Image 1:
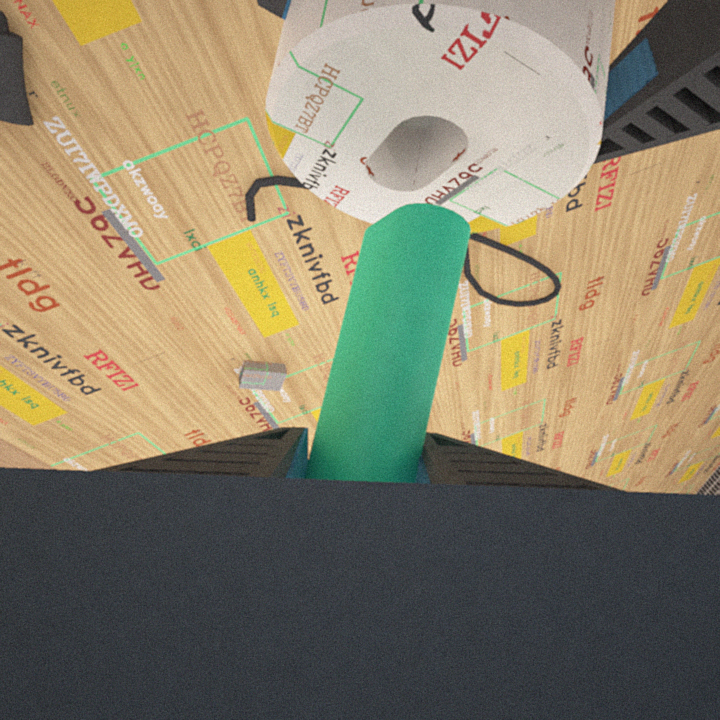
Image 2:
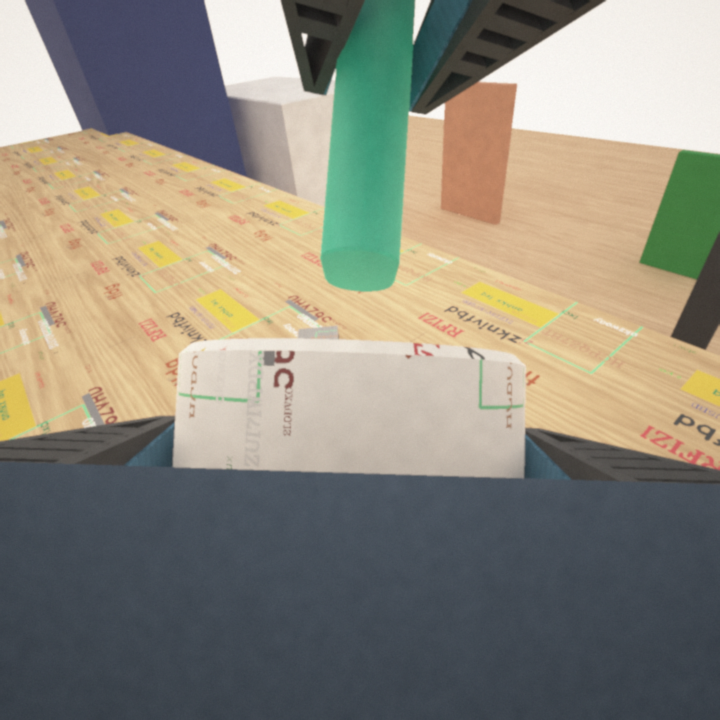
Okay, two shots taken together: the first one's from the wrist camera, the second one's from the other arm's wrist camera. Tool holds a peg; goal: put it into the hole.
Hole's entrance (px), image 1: (413, 158)
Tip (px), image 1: (414, 230)
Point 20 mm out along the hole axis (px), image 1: (396, 257)
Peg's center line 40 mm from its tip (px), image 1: (363, 446)
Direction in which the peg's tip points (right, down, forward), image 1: [0.23, -0.97, 0.10]
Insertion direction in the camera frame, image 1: [0.17, -0.97, 0.15]
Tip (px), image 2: (359, 274)
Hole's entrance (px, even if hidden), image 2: (365, 354)
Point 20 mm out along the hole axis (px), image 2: (369, 250)
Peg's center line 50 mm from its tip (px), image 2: (376, 32)
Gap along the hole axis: 0.0149 m
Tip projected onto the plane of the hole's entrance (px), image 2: (356, 353)
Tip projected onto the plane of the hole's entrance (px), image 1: (426, 157)
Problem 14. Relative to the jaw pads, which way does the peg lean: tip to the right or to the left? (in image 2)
Left
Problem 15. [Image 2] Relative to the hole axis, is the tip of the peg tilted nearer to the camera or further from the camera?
Nearer
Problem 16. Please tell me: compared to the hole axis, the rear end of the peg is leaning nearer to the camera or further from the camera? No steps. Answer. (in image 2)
Further
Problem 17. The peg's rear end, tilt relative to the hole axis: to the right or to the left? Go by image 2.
Right
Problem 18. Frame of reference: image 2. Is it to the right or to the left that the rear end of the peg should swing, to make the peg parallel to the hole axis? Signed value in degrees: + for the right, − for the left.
-2
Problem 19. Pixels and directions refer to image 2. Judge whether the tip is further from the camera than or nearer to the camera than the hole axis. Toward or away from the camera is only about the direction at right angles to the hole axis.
Nearer
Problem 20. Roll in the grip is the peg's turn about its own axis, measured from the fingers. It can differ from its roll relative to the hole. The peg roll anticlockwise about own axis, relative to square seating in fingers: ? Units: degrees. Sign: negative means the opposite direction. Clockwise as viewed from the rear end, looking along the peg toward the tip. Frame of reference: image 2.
-25
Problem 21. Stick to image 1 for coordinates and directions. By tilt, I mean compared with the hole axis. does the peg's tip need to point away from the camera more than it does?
yes
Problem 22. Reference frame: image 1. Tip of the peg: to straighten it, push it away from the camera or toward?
Away
